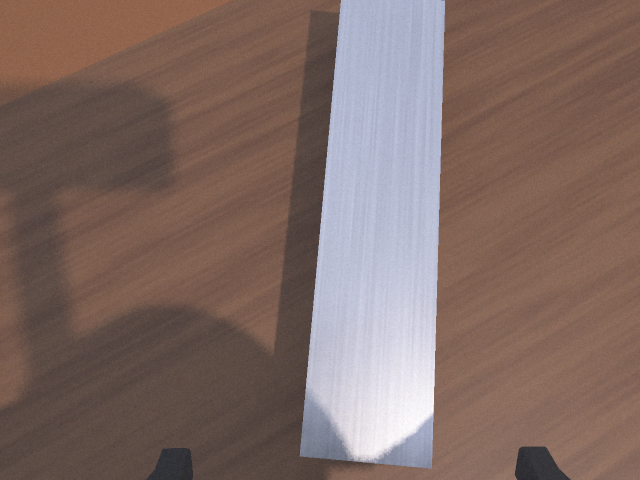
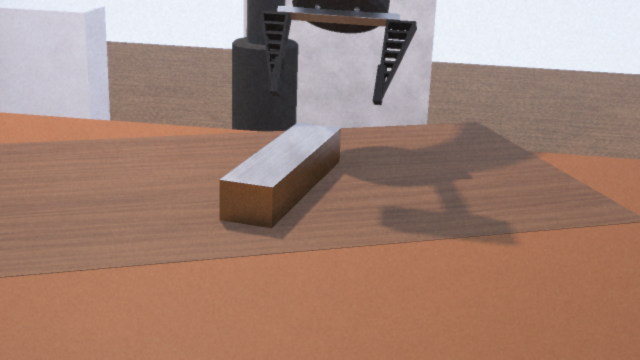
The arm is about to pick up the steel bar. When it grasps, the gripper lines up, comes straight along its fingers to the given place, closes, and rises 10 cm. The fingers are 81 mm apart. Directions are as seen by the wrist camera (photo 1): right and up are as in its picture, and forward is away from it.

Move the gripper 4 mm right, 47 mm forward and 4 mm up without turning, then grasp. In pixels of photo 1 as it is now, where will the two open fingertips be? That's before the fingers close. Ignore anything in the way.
(236, 390) and (474, 389)

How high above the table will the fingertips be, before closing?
11 mm

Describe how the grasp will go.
It swings in the fingers, since they grip too far from its center of mass.

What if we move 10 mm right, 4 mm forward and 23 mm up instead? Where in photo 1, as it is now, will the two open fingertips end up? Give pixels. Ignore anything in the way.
(235, 367) and (549, 366)

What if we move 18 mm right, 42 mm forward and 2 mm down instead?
(278, 414) and (522, 412)

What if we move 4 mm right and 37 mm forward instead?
(234, 412) and (486, 411)

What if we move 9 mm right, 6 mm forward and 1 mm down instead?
(234, 454) and (542, 452)
